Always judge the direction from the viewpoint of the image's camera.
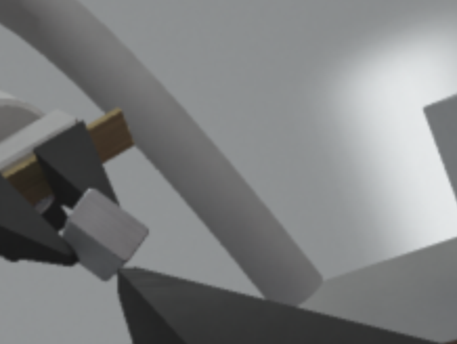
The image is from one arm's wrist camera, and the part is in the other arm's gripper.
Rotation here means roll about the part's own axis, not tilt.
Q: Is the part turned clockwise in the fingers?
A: no

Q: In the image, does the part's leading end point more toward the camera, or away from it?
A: toward
